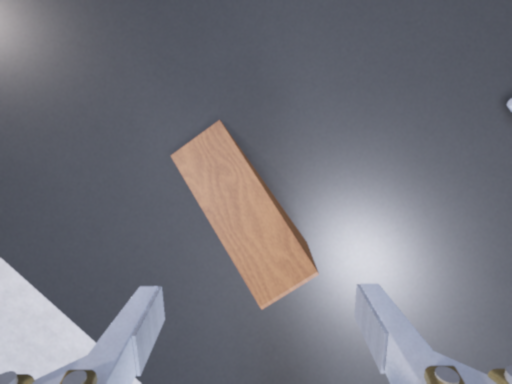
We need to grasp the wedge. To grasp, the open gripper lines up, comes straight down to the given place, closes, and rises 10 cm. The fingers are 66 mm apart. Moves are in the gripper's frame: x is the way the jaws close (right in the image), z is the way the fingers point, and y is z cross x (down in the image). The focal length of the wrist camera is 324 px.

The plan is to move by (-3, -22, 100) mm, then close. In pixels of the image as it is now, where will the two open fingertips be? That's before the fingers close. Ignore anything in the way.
(200, 180) and (306, 178)

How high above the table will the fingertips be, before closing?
7 mm

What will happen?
A finger hits the wedge on the way in.

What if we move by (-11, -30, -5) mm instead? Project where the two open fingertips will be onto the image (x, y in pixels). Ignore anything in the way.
(115, 227) and (330, 224)

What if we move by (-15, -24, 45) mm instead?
(153, 201) and (296, 199)

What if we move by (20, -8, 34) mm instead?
(229, 240) and (379, 238)

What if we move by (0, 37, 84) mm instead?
(205, 277) and (311, 275)

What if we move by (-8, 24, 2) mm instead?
(148, 356) and (327, 354)
